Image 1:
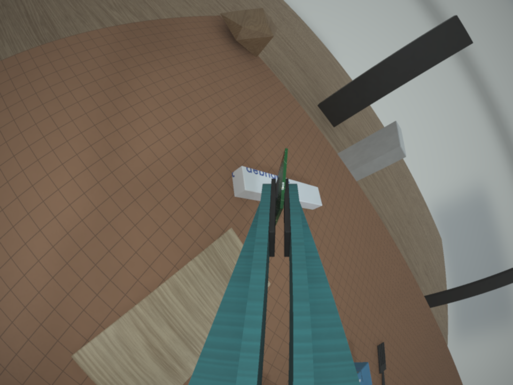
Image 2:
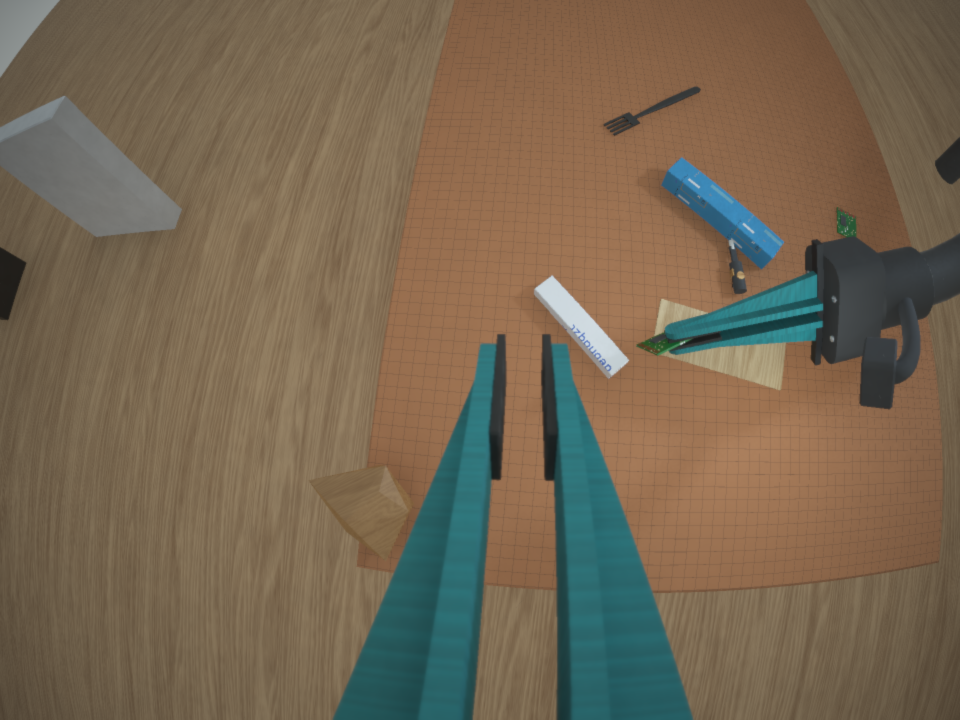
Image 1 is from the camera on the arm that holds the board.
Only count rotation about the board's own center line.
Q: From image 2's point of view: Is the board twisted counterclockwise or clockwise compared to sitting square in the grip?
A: Counterclockwise
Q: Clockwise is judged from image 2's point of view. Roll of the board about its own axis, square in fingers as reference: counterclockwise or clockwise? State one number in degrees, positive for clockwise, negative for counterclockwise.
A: -9
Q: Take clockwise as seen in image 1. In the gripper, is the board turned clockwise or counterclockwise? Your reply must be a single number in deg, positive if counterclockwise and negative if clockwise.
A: -9
